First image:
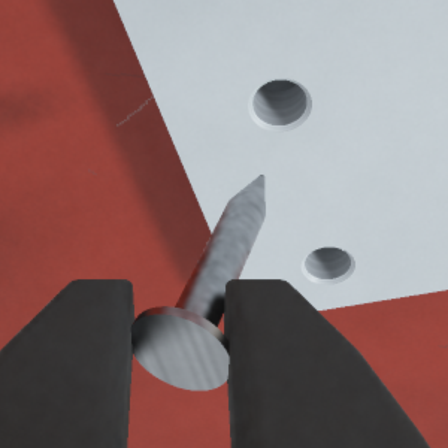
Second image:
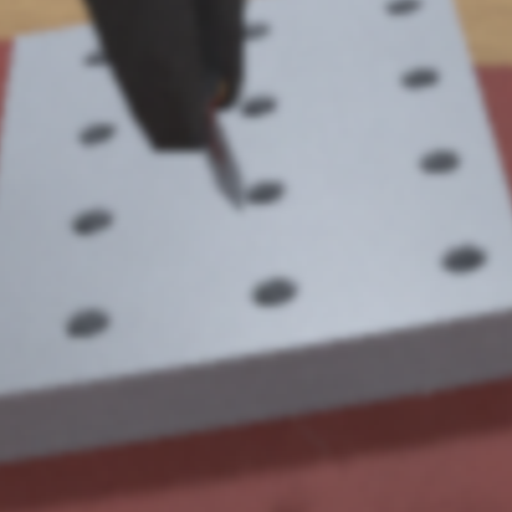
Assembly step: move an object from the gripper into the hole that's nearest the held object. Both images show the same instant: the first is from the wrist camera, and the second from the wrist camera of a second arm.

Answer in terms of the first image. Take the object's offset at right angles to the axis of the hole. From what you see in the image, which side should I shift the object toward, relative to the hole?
The right
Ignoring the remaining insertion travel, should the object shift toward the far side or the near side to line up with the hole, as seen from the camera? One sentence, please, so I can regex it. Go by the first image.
It should shift toward the far side.
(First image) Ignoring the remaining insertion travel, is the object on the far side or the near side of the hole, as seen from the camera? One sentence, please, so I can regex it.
It is on the near side.
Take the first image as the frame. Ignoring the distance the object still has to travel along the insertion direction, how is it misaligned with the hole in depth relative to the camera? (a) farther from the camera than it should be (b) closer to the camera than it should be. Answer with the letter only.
b
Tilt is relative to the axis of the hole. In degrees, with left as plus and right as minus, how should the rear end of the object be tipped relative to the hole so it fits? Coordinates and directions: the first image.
-16°
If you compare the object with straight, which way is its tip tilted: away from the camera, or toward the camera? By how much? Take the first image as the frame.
Away from the camera, 3 degrees
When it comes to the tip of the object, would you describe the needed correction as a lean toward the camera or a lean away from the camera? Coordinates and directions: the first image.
Toward
